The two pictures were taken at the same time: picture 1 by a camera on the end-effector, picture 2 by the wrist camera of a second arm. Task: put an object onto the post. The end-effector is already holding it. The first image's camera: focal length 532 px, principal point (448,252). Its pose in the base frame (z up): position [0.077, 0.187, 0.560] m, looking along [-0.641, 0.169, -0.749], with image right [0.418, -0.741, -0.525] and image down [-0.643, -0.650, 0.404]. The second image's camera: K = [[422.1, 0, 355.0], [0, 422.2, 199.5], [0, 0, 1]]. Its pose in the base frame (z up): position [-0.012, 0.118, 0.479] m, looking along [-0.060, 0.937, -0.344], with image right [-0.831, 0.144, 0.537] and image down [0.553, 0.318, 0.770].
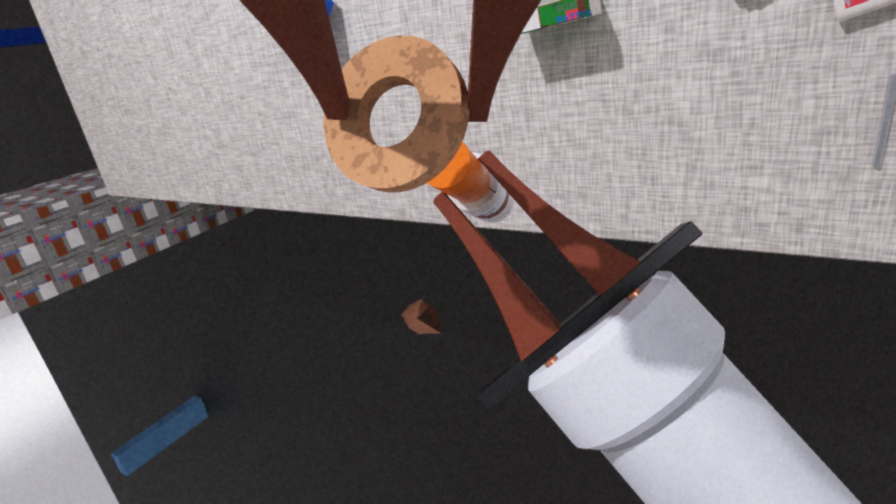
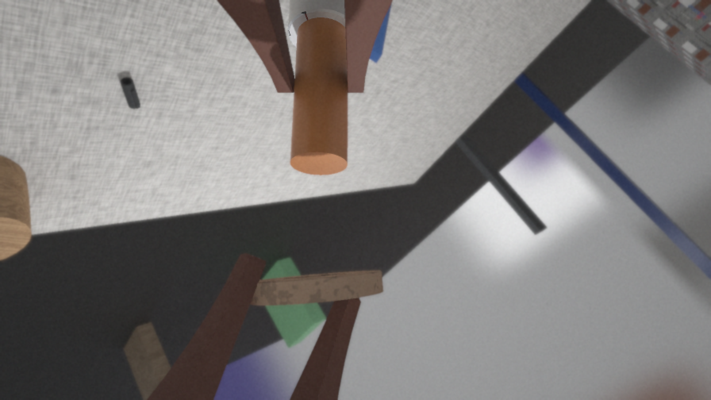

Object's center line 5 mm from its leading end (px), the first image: (390,112)
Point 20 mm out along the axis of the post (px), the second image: (317,225)
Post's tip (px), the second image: (318,164)
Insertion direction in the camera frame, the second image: [0.00, -0.95, 0.32]

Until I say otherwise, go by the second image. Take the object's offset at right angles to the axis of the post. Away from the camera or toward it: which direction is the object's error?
Away from the camera.

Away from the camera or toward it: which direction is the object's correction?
Toward the camera.
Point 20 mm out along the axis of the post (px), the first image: (426,148)
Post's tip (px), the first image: (442,160)
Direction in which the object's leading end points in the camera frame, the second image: [-0.08, -0.99, 0.14]
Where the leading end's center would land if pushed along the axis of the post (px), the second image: (319,172)
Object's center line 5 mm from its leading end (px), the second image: (317,292)

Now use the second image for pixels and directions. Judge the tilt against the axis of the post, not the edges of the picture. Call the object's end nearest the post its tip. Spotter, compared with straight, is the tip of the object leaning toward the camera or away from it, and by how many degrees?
Toward the camera, 10°

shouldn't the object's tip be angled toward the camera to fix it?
no

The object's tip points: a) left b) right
a

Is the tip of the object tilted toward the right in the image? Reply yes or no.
no
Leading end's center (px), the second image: (315,275)
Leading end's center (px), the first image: (399,118)
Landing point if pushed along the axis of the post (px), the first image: (430,145)

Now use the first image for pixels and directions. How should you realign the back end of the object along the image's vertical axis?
Tilt it down

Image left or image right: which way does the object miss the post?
Image left

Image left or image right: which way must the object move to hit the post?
Image right
